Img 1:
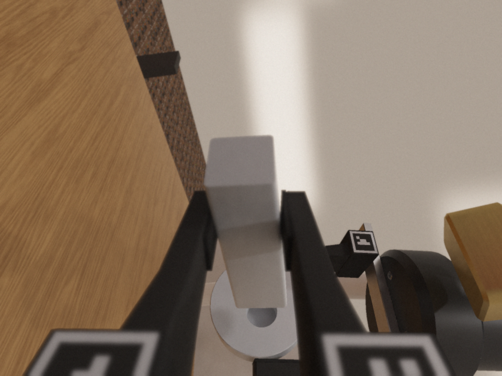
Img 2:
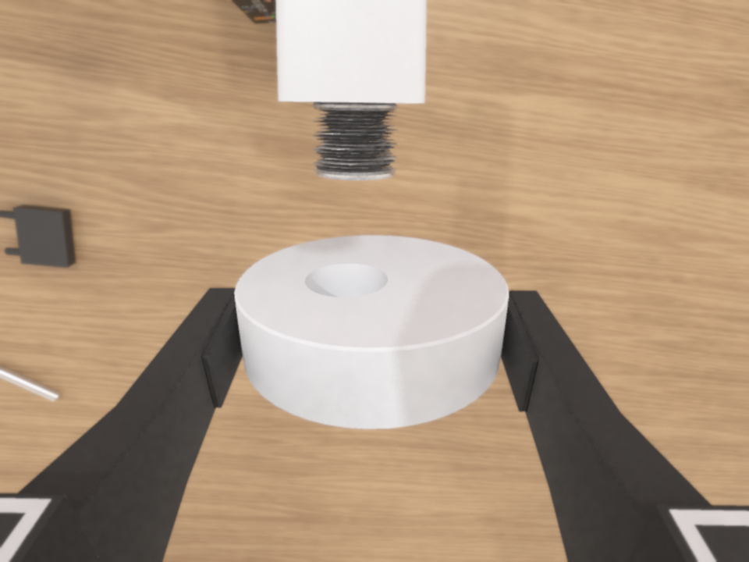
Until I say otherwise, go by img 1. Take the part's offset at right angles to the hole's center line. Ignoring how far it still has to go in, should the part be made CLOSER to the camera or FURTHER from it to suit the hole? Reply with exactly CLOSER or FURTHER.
CLOSER
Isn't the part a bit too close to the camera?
No
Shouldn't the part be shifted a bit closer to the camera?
Yes
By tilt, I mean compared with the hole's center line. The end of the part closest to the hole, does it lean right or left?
It leans right.
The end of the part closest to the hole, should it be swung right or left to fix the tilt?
It should be swung left.
